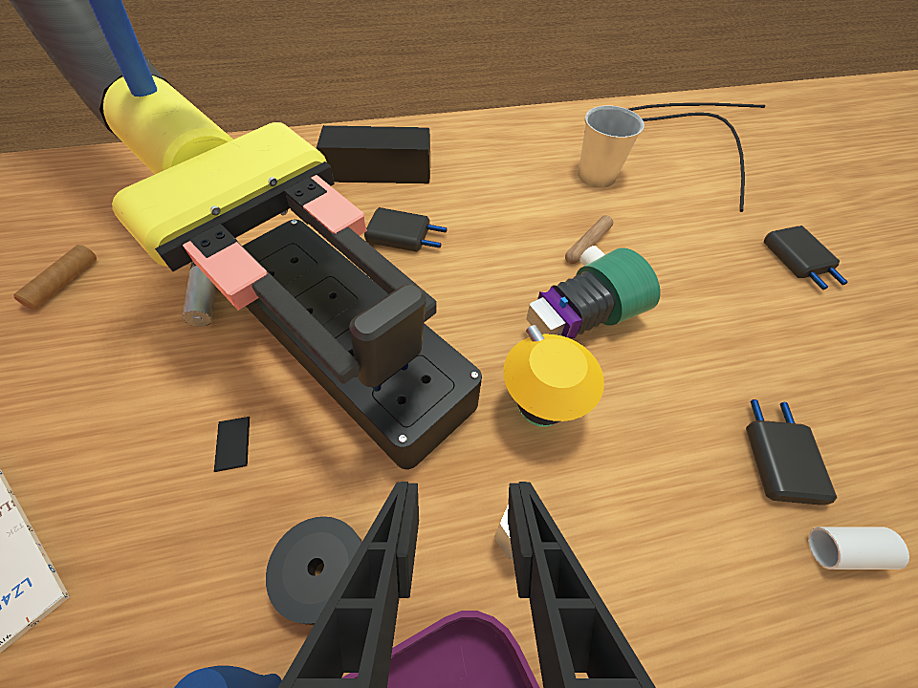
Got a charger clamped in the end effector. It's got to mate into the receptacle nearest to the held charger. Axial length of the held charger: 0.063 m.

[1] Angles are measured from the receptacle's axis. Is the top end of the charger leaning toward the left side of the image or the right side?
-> Right side
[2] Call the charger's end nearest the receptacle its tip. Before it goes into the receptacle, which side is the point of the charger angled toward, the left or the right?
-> It's angled toward the left.
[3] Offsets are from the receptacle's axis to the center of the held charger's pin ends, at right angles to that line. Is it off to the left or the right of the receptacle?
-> left
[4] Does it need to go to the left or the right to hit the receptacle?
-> right
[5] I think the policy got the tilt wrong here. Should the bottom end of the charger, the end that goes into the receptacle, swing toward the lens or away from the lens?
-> toward
